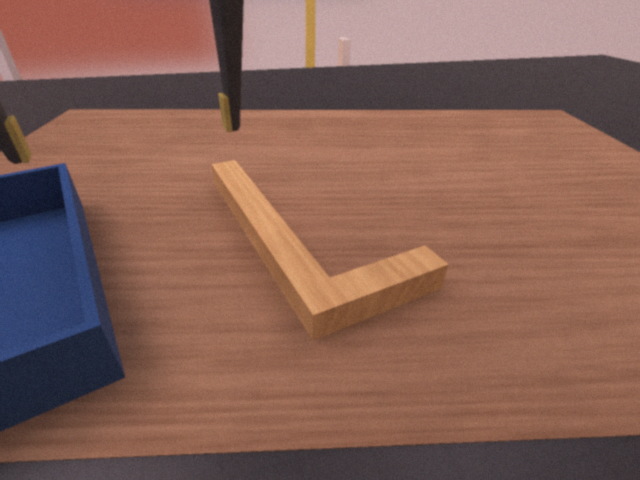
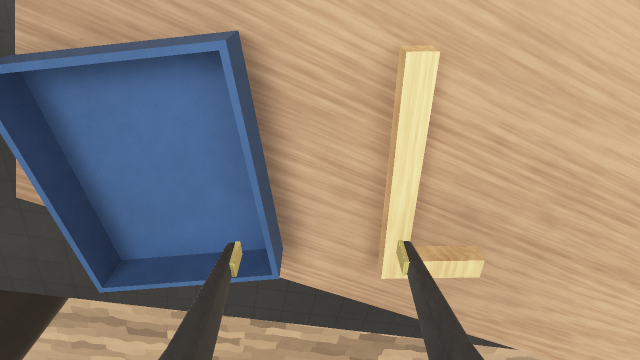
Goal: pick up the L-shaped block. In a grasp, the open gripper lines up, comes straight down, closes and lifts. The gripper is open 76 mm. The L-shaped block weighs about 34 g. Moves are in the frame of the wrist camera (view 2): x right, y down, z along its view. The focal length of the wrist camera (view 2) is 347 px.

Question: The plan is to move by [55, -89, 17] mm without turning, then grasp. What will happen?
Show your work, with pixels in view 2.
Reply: Open fingertips: [350, 75] and [491, 74]
Their height above the table: 7 mm
Way in: clear.
The fingers overlap it by 8 mm from their tips.
Width at the pads: 16 mm
Once gripped, the pads press on it head-on.
Weight: about 34 g
Center of mass: [413, 203], 85 mm horizontally from the middle of where it's gripped
The pads can hold that.
Answer: It's held firmly, and lifts cleanly.
